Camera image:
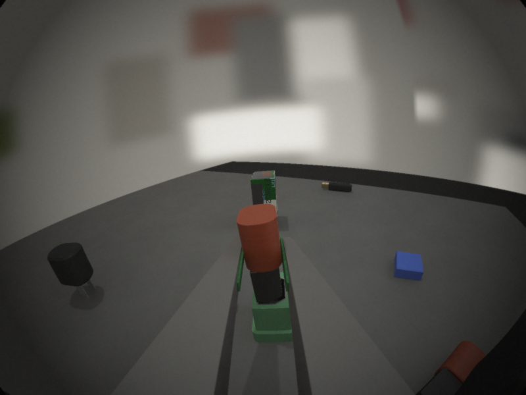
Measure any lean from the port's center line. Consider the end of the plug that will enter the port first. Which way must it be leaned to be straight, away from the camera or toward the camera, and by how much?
Away from the camera, 2°
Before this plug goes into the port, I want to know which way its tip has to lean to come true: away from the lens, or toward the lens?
Away from the lens
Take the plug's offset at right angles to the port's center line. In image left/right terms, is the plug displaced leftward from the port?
Yes
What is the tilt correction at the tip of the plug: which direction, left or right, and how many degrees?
Left, 3°
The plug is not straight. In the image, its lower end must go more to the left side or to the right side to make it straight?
left
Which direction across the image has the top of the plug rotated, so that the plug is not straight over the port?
Left
